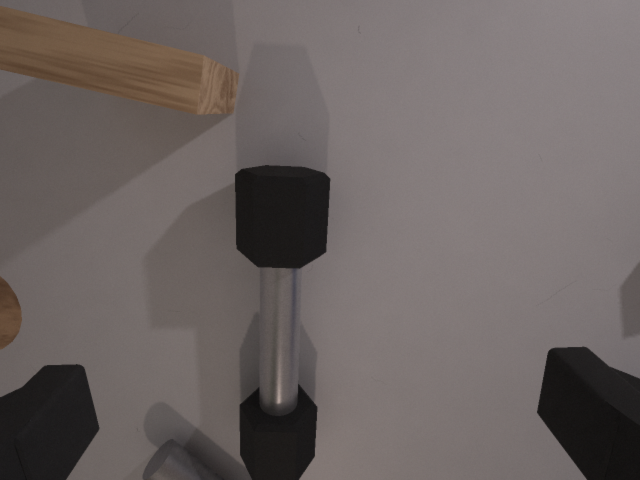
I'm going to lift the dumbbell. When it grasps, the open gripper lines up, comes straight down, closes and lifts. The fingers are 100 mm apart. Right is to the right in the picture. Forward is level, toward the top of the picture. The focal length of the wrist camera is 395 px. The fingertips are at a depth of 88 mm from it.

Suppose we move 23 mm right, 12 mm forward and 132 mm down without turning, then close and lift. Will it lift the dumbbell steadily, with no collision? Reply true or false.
false

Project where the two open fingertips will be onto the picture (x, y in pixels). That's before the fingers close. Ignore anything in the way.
(263, 205) and (451, 200)

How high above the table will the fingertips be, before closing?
24 mm

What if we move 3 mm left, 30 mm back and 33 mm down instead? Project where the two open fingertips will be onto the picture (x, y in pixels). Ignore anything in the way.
(154, 404) and (461, 393)

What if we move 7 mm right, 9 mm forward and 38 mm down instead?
(174, 288) and (499, 278)
